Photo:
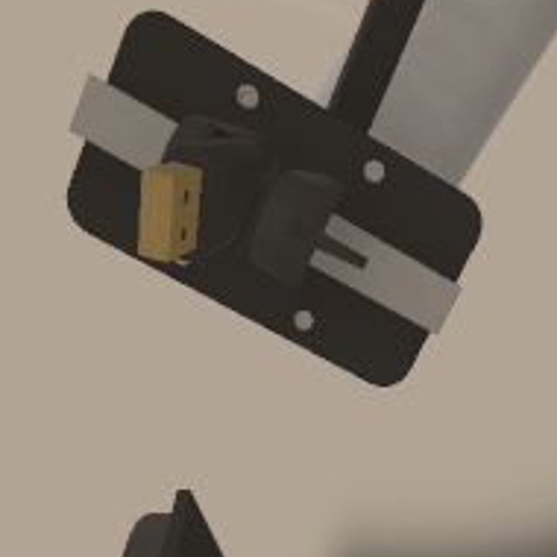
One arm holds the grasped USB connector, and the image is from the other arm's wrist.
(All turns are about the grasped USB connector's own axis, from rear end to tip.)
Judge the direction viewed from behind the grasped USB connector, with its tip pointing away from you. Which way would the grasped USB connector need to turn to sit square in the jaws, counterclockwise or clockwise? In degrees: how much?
14° counterclockwise

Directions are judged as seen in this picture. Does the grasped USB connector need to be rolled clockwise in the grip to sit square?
yes

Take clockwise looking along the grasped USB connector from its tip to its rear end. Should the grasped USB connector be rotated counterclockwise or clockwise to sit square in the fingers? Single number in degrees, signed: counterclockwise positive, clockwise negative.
-14

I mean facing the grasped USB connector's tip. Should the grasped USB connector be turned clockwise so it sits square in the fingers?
yes
